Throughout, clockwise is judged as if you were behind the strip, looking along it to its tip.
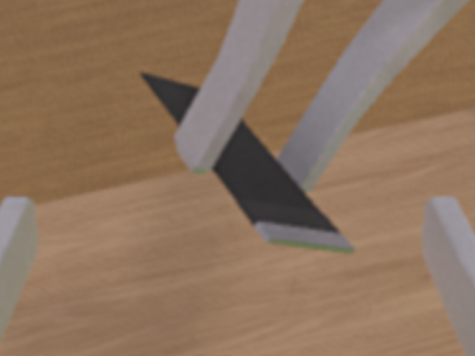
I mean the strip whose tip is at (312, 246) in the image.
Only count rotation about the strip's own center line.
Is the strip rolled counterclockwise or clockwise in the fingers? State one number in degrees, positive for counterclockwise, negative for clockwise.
0
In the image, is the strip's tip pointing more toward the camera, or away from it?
Toward
